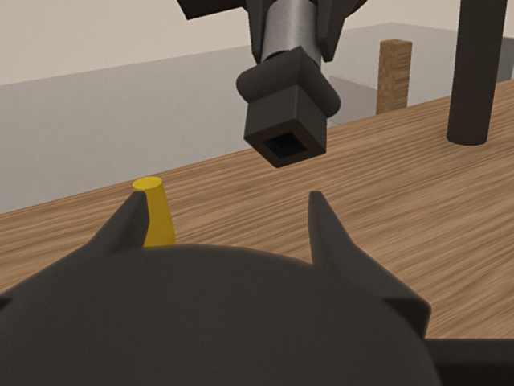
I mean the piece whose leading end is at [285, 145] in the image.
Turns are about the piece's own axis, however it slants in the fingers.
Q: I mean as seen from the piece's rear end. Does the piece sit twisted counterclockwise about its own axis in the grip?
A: No
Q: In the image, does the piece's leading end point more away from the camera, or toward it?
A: Toward
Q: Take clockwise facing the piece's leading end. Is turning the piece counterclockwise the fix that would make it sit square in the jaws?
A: No
